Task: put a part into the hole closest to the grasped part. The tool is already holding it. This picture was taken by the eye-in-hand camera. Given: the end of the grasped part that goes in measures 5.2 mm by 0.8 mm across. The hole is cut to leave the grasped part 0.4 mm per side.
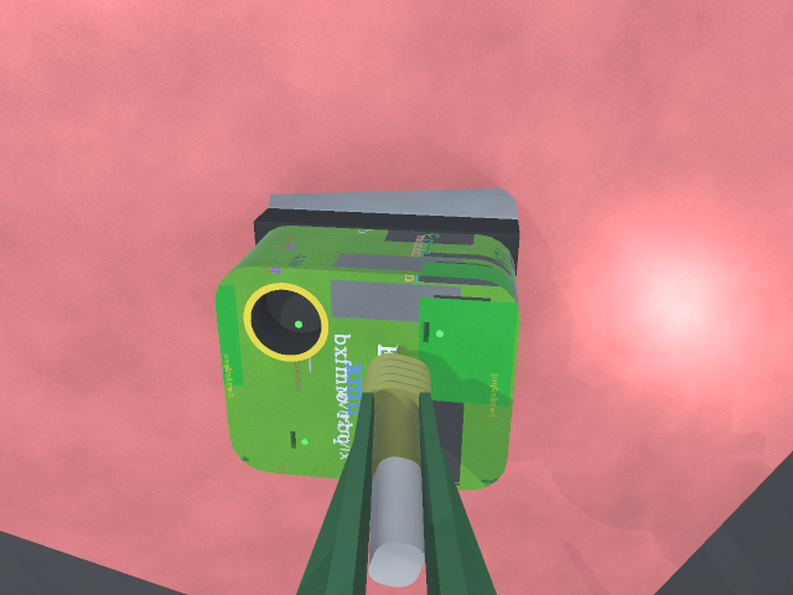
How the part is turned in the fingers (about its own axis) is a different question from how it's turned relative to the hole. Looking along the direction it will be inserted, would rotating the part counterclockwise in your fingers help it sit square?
Yes

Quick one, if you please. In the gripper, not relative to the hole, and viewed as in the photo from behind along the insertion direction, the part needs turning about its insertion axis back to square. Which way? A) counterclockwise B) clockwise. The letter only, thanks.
A

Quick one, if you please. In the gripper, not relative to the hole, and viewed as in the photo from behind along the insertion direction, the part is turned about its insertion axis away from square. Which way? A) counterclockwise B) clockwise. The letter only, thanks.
B

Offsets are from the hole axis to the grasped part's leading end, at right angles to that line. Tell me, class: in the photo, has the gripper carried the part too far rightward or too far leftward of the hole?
It has carried it too far leftward.

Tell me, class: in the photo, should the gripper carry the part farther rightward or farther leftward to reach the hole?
It should carry it farther rightward.

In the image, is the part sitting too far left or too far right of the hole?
Left

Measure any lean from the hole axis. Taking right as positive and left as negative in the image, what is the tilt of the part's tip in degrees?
-8°

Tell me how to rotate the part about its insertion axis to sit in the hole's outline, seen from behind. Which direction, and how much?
Counterclockwise, 16 degrees

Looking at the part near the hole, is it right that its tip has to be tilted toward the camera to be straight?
No

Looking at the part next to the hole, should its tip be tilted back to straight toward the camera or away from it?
Its tip should be tilted back away from the camera.

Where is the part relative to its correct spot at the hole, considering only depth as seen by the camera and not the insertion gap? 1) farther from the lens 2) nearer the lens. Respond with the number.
1

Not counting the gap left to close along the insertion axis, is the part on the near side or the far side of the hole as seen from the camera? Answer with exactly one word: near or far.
far

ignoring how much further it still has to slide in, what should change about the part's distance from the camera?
make it closer
